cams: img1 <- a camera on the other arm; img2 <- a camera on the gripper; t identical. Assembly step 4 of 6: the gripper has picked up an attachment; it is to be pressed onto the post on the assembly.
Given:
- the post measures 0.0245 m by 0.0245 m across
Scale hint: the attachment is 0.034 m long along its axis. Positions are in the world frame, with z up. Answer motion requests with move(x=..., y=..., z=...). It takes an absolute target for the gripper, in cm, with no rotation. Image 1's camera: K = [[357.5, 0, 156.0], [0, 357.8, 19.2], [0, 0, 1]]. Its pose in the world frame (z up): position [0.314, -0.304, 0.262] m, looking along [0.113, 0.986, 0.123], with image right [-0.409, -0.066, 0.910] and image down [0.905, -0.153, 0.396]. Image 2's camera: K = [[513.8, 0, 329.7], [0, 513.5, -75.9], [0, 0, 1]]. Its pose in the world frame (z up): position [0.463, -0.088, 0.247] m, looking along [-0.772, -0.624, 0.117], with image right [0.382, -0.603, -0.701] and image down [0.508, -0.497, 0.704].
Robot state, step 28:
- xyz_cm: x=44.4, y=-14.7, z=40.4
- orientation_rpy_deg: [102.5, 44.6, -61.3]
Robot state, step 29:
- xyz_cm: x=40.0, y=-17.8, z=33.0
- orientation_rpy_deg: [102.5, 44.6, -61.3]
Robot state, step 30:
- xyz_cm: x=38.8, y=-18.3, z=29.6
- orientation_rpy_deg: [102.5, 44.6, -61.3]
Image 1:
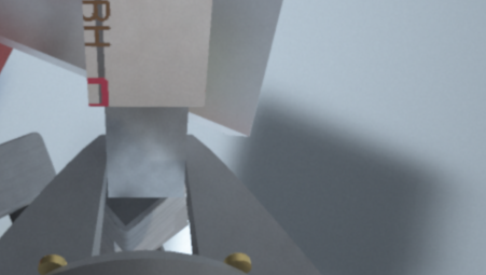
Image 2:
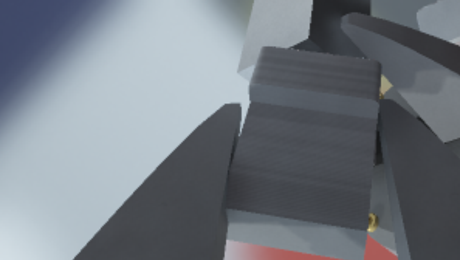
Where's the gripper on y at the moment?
-18.3 cm

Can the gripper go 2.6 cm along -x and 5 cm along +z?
move(x=36.2, y=-18.3, z=34.6)
